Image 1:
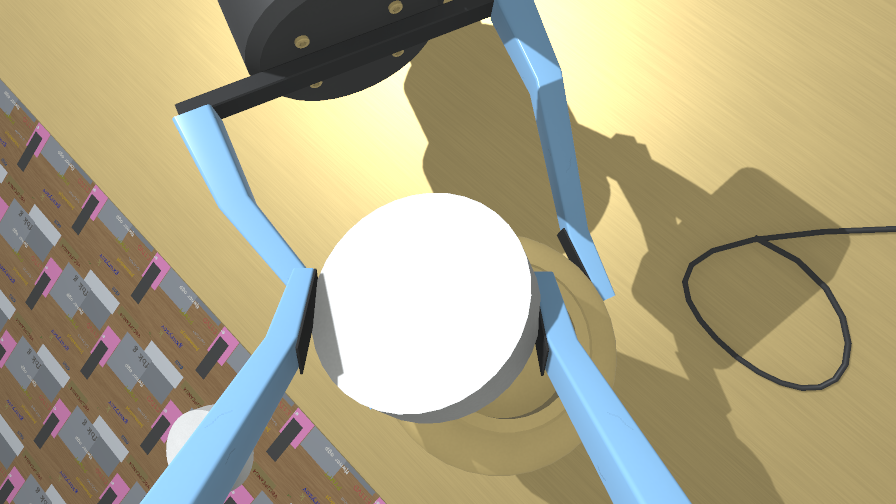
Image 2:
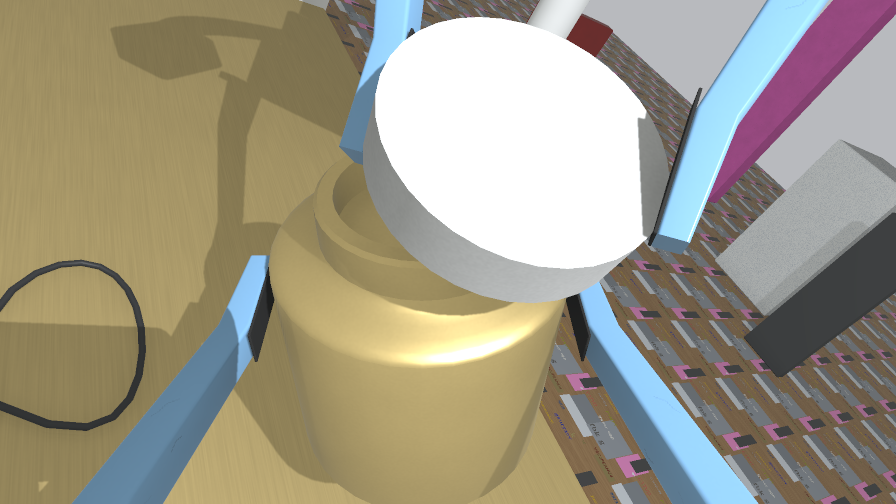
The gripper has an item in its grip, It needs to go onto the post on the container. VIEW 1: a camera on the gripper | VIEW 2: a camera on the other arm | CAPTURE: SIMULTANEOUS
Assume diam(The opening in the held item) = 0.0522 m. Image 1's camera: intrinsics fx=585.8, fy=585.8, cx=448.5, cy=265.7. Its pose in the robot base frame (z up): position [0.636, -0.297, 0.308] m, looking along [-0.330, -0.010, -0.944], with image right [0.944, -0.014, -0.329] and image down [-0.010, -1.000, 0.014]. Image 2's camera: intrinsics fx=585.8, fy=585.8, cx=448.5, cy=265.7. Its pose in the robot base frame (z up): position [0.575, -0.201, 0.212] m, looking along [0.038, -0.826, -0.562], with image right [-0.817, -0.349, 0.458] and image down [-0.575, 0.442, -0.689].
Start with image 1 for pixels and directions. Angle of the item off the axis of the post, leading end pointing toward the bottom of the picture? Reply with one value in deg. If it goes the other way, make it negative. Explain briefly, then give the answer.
Leading end at (433, 313)
10 mm back along its center line: (420, 300)
If it were straight, that would be at (434, 307)
The difference has a component of 7.3 px toward the top of the picture
At about 3.98 px/mm, that's 7.3 / 3.98 = 1.8 mm
Its tail end leans asin(1.8 / 10) = 10° that way, so its leading end points toward the bottom of the picture
Answer: 10

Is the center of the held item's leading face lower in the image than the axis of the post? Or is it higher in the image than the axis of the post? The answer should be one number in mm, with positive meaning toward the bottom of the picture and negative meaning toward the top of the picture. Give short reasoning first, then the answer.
Leading end at (433, 313), post at (505, 344)
Gap along the axis ≈ 15.1 mm
Pushed straight on, it lands at (432, 320)
Its miss has a component of 23.0 px toward the top of the picture
Scale that way ≈ 3.46 px/mm
Offset = 23.0 / 3.46 = 6.6 mm
Answer: -6.6

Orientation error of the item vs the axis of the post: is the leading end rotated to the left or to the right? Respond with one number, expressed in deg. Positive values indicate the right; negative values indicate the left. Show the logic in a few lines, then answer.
Leading end at (433, 313)
10 mm back along its center line: (420, 300)
If it were straight, that would be at (434, 307)
The difference has a component of 13.9 px to the left
At about 4.02 px/mm, that's 13.9 / 4.02 = 3.5 mm
Its tail end leans asin(3.5 / 10) = 20° that way, so its leading end points to the right
Answer: 20
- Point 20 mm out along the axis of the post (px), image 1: (516, 337)
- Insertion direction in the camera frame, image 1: [-0.04, 0.22, 0.97]
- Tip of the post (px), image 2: (422, 191)
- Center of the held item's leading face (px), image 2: (503, 174)
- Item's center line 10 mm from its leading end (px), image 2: (522, 143)
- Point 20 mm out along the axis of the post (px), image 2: (422, 114)
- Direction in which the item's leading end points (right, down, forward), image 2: [-0.28, 0.46, 0.84]
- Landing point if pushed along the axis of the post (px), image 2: (496, 231)

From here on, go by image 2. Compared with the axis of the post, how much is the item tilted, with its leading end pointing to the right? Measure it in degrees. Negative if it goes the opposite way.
-15
